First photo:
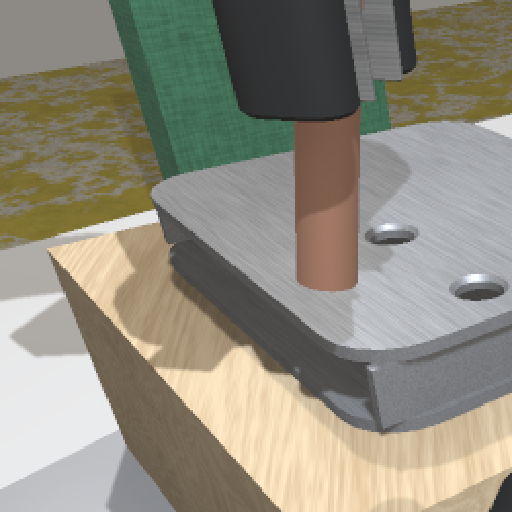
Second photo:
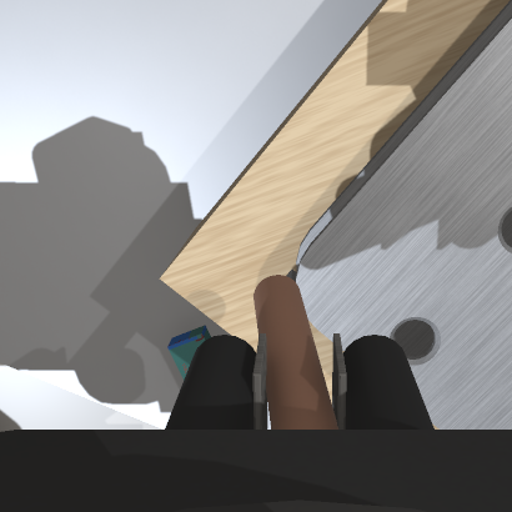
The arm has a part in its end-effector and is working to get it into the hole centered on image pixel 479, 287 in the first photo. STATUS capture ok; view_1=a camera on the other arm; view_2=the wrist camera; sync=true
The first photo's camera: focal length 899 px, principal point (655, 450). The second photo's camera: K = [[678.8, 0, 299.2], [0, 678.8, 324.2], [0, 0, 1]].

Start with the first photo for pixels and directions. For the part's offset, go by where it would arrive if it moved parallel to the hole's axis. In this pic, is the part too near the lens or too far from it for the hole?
Too near
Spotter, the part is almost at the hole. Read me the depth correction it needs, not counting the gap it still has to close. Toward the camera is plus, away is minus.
-28.8 mm
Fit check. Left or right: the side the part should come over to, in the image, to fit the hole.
Right
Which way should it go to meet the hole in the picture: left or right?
Right
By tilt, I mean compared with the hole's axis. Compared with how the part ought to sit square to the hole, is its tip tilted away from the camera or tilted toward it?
Toward it
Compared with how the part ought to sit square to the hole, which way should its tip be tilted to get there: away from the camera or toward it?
Away from the camera
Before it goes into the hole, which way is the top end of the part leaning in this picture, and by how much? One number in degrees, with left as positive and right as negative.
-10°
